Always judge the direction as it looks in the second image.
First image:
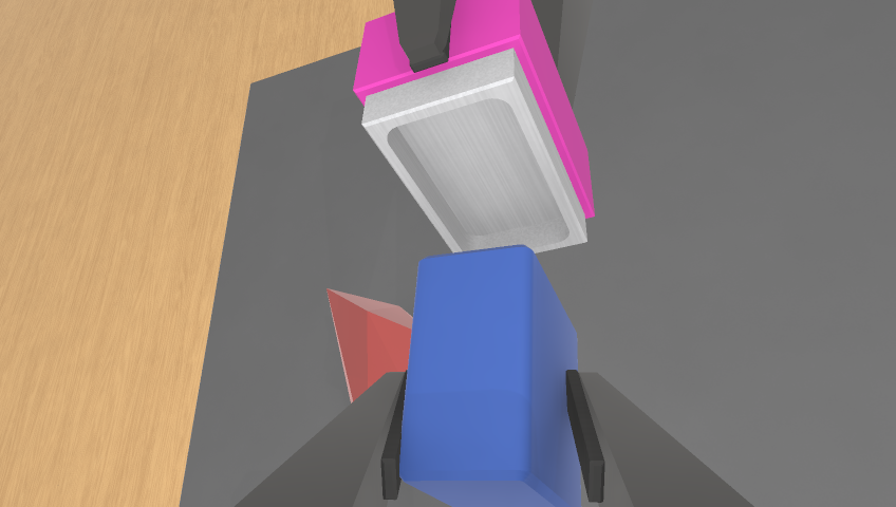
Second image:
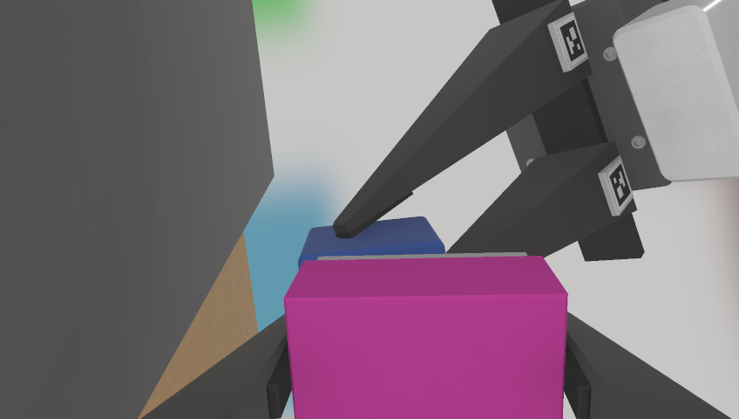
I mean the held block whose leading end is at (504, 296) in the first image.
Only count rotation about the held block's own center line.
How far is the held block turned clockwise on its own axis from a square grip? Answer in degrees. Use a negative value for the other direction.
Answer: 18
